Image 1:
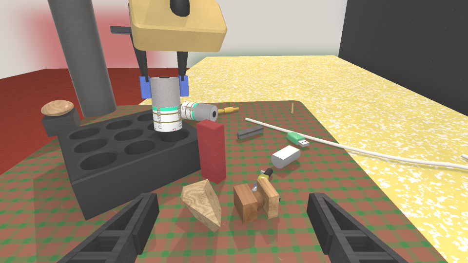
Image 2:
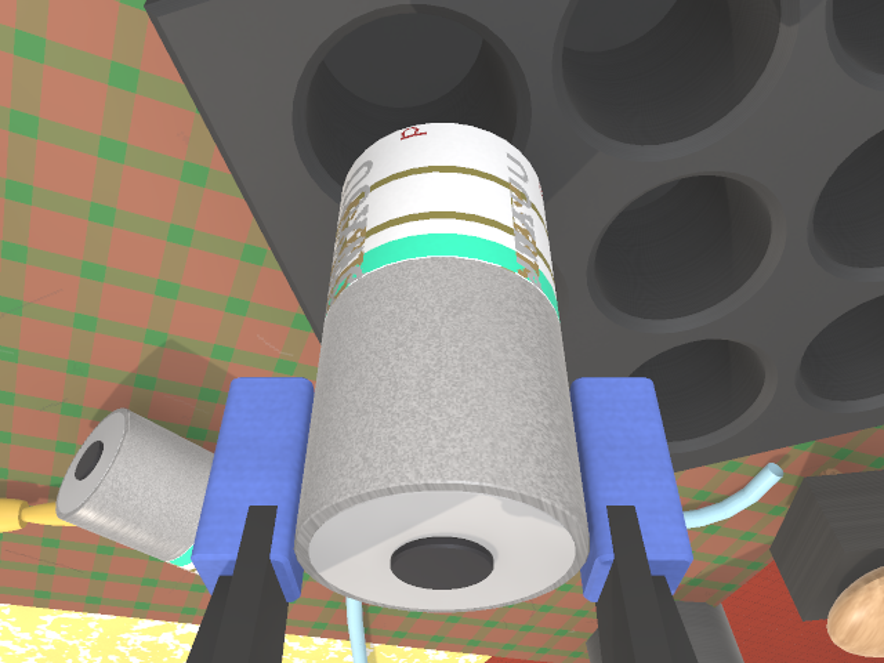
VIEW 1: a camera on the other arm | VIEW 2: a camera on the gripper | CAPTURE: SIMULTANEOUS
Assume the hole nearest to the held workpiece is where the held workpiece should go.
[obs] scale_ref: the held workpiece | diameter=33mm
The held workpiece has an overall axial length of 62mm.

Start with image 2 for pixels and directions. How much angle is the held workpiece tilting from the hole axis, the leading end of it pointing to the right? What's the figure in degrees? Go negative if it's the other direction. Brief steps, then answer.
Leading end at (442, 207)
50 mm back along its center line: (442, 472)
If it were straight, that would be at (480, 443)
The difference has a component of 43.0 px to the left
At about 8.41 px/mm, that's 43.0 / 8.41 = 5.1 mm
Its back end leans asin(5.1 / 50) = 6° that way, so its leading end points to the right
Answer: 6

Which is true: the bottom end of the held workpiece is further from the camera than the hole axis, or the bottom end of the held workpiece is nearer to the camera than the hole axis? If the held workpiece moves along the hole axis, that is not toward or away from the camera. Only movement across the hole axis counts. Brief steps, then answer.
Image 2: leading end at (442, 207), hole at (413, 126)
Image 1: leading end at (168, 128), hole at (174, 134)
Let g be the gap along the axis, d the offset away from image 2's camera, and s the offset to the right in image 2
s ≈ 2.6 mm
In image 2 it looks 13.4 mm out along the axis: 0.46 g + 0.89 d - 0.02 s = 13.4
In image 1 it looks 9.2 mm out along the axis: 0.91 g + 0.41 d - 0.11 s = 9.2
Solving: g = 4.7 mm, d = 12.7 mm
Answer: further

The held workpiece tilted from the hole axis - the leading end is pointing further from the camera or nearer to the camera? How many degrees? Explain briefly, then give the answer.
If it were straight, the held workpiece would be seen about 33° from end-on
It's seen about 39° from end-on
Its back end leans 39 - 33 = 6° further from the camera, so its leading end points nearer to the camera
Answer: nearer, 6 degrees
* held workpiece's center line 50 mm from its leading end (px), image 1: (165, 87)
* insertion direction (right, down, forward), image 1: [0.02, 0.90, 0.43]
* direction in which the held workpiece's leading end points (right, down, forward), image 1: [-0.01, 0.95, 0.30]
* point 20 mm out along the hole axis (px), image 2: (422, 194)
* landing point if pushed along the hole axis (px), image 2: (439, 192)
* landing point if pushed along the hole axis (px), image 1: (168, 131)
